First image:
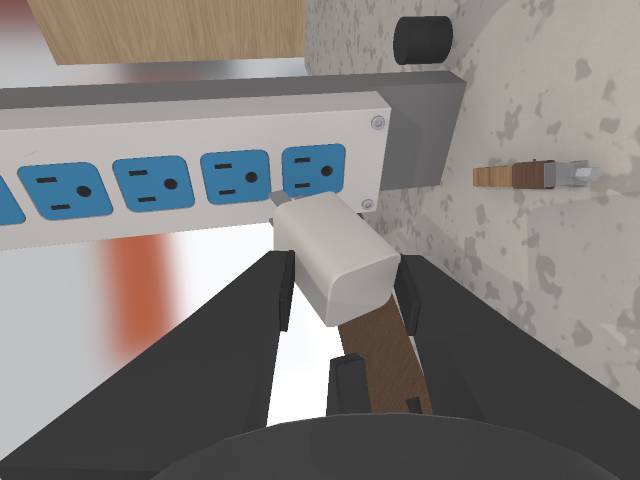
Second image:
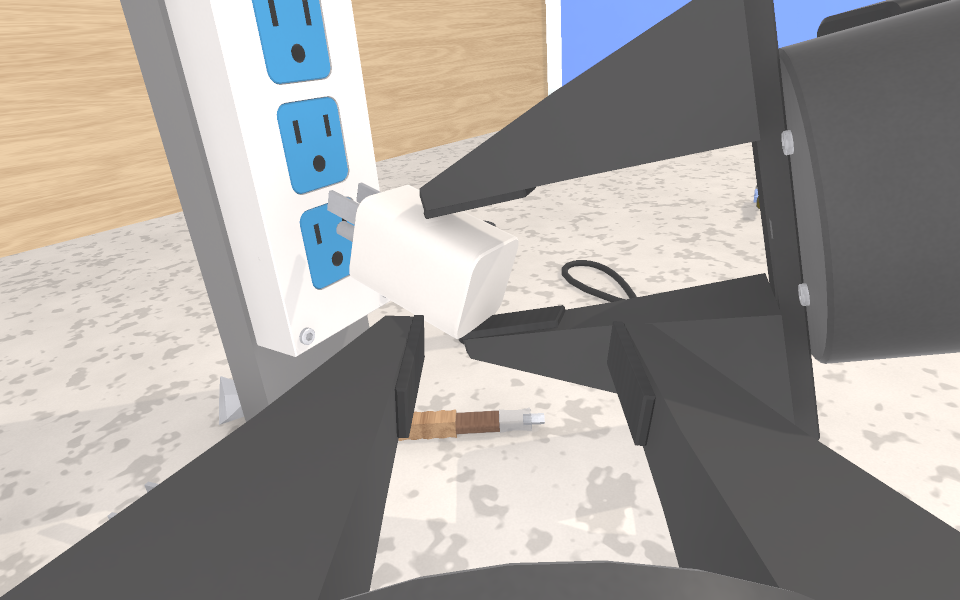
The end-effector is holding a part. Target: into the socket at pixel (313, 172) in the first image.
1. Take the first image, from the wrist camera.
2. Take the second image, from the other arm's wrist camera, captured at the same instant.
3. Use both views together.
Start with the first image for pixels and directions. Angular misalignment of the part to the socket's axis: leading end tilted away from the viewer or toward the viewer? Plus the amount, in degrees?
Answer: toward, 5 degrees
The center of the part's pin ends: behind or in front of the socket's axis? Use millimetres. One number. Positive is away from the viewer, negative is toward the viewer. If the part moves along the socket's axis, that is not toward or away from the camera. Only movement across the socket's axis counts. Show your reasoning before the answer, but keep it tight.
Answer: The first image: leading end at [286, 202], socket at [313, 172]
The second image: leading end at [342, 210], socket at [334, 242]
Let g be the gap along the axis, d the offset away from the first image's camera, and s the offset to the right in the first image
s ≈ -15.1 mm
In the first image it looks 7.7 mm out along the axis: 0.53 g + 0.84 d + 0.07 s = 7.7
In the second image it looks 1.1 mm out along the axis: 0.7 g - 0.56 d + 0.45 s = 1.1
Solving: g = 13.0 mm, d = 2.2 mm
Answer: 2.2
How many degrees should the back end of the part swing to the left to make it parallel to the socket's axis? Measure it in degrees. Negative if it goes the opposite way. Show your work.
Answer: Leading end at [286, 202]
50 mm back along its center line: [352, 279]
If it were straight, that would be at [307, 290]
The difference has a component of 46.8 px to the right
At about 3.06 px/mm, that's 46.8 / 3.06 = 15.3 mm
Its back end leans asin(15.3 / 50) = 18° that way, so its leading end points to the left
Answer: 18
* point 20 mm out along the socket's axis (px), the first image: [323, 197]
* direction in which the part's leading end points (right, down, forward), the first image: [-0.50, -0.58, 0.64]
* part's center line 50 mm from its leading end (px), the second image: [470, 278]
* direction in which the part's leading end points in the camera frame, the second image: [-0.82, -0.45, 0.36]
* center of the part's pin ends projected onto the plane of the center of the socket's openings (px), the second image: [313, 207]
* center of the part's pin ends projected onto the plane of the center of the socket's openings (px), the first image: [282, 186]
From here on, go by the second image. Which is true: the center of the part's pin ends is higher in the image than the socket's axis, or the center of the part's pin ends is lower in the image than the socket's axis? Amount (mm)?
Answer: higher, 10.9 mm
